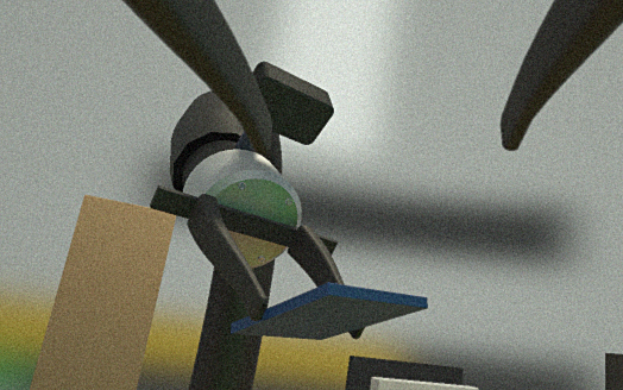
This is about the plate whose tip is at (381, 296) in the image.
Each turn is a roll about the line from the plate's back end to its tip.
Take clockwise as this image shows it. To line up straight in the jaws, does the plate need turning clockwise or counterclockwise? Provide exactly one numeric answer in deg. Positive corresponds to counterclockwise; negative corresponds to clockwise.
-5
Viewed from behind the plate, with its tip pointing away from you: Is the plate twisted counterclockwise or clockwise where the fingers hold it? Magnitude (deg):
Clockwise, 5°
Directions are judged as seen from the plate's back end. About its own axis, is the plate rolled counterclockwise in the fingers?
No
